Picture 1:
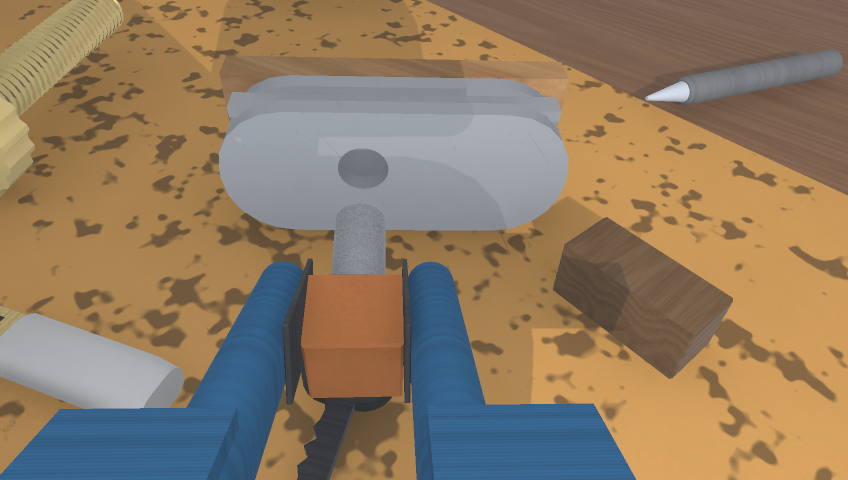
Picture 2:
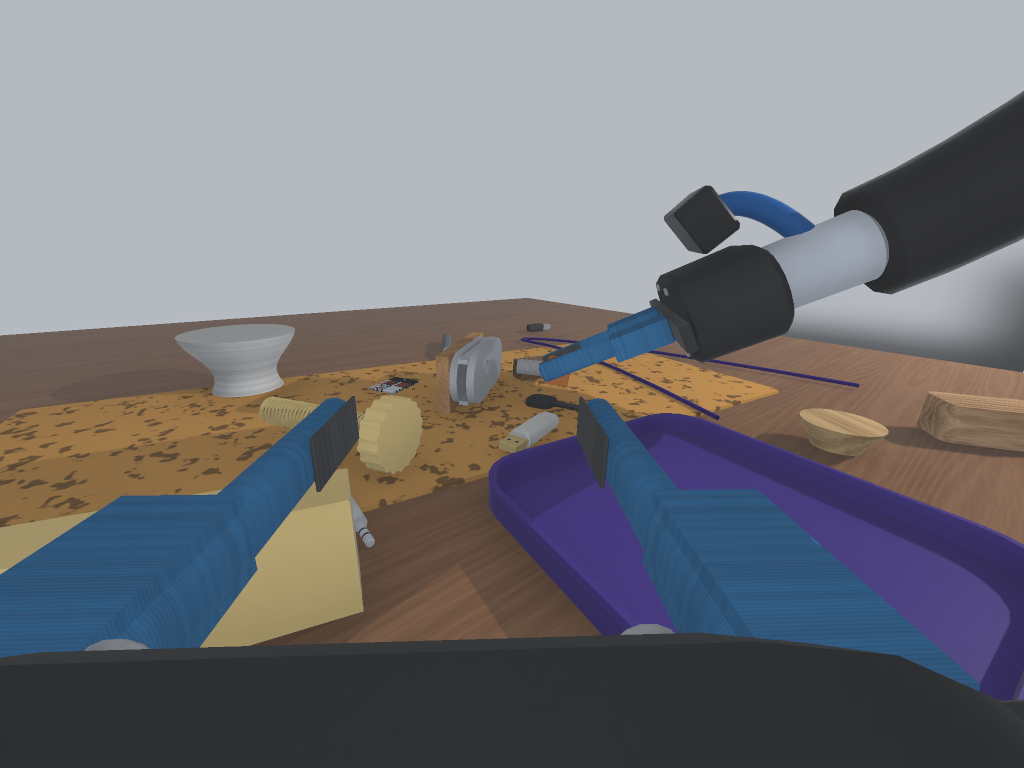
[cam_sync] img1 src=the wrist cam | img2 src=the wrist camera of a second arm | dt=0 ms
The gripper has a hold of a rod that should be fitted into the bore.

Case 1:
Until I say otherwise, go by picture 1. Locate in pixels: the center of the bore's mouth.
(363, 169)
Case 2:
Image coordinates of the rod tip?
(360, 221)
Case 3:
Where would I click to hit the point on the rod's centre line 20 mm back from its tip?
(357, 293)
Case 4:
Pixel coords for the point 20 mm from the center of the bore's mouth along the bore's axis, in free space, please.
(360, 222)
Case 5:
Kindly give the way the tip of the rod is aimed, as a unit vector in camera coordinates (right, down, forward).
[-0.04, -0.72, 0.69]
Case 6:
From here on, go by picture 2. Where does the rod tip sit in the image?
(517, 365)
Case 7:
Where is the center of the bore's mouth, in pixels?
(486, 368)
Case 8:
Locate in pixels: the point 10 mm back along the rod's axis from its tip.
(531, 367)
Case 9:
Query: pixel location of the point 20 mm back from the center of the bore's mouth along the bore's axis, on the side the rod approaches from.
(513, 370)
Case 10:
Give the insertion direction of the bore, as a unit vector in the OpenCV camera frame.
[-0.98, -0.08, 0.18]
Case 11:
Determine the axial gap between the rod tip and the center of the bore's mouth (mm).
23.4 mm
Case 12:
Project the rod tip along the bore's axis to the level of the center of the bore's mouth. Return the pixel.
(487, 363)
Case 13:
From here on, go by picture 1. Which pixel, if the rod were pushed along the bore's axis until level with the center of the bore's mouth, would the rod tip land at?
(364, 158)
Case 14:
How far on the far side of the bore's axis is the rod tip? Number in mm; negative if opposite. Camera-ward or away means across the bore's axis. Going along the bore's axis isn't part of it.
-3.4
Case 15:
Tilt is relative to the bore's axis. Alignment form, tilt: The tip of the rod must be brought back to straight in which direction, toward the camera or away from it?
The tip must be brought back 3° away from the camera.
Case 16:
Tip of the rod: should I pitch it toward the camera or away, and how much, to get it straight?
Away, 3°
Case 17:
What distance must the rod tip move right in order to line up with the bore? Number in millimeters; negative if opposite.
-0.1
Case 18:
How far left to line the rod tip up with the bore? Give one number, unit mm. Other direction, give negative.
0.1
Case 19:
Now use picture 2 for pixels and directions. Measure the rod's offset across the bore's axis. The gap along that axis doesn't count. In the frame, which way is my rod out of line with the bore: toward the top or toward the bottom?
top
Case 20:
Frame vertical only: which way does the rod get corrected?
Toward the bottom
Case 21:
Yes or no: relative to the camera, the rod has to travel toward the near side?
No
